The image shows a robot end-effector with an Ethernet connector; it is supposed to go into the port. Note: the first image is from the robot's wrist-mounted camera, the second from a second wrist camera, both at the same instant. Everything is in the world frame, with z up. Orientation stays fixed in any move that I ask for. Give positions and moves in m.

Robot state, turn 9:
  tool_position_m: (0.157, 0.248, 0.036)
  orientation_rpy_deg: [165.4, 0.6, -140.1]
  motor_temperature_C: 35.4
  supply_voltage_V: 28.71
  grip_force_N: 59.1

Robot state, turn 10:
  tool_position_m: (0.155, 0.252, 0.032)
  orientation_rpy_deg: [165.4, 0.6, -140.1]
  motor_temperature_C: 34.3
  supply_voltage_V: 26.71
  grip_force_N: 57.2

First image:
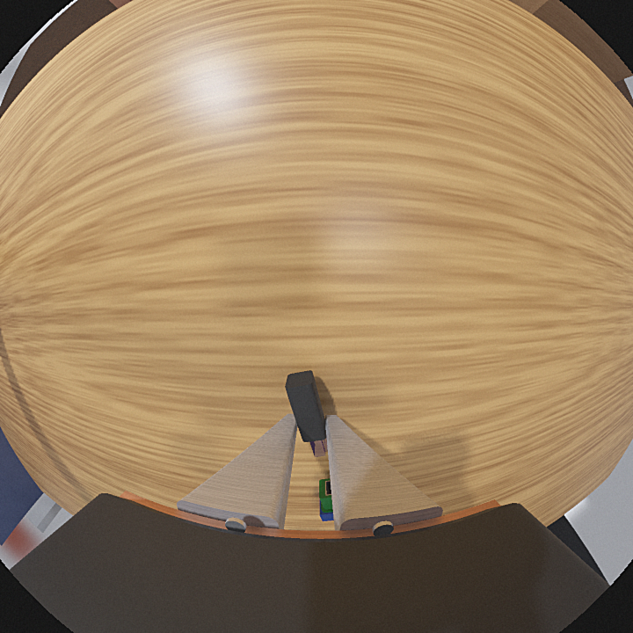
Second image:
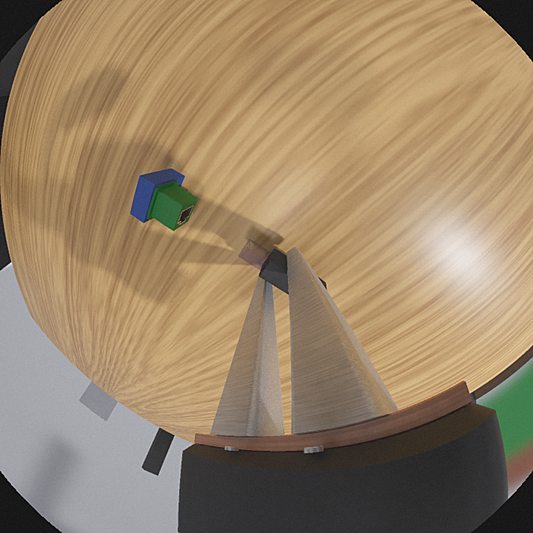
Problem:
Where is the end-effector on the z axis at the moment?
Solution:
0.032

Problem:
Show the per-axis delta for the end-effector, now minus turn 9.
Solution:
(-0.002, 0.004, -0.004)
